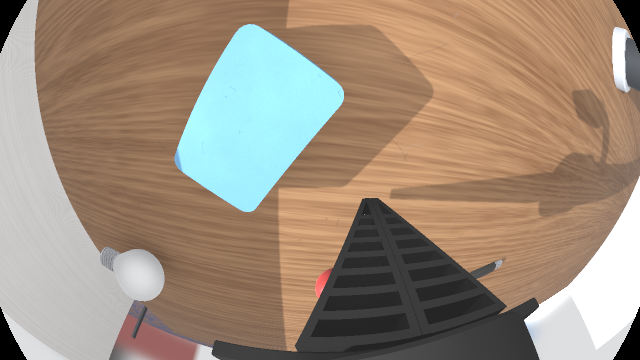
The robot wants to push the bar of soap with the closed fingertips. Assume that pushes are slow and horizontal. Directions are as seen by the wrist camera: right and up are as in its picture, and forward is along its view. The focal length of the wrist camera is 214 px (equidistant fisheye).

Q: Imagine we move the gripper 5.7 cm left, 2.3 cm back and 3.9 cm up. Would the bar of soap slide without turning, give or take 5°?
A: Yes.

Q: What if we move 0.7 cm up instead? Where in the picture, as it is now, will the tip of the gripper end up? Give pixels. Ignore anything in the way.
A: (369, 191)
